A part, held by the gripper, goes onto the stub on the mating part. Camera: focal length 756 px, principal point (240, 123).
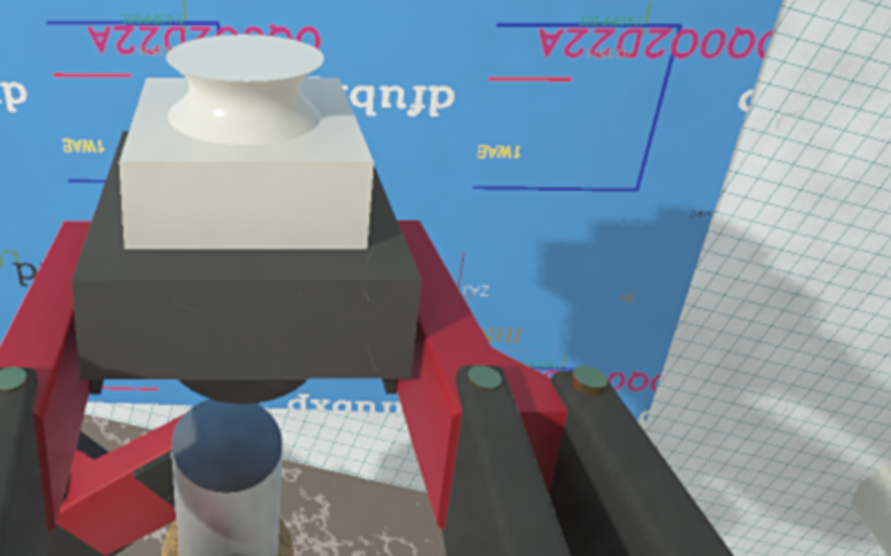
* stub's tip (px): (227, 441)
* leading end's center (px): (242, 351)
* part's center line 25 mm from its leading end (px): (243, 245)
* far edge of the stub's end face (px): (227, 396)
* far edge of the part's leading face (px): (241, 305)
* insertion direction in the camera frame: [0.00, 0.86, 0.51]
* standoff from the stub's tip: 17.1 mm
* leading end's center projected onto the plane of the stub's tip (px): (242, 407)
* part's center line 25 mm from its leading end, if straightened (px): (242, 256)

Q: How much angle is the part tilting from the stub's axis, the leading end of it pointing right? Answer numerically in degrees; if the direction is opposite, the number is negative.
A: 0

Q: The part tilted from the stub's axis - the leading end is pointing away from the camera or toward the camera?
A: toward

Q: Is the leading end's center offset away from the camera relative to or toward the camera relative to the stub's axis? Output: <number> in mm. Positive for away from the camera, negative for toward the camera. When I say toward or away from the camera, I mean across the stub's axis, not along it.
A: 8.5

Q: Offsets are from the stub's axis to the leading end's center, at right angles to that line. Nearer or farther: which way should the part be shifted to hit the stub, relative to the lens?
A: Nearer
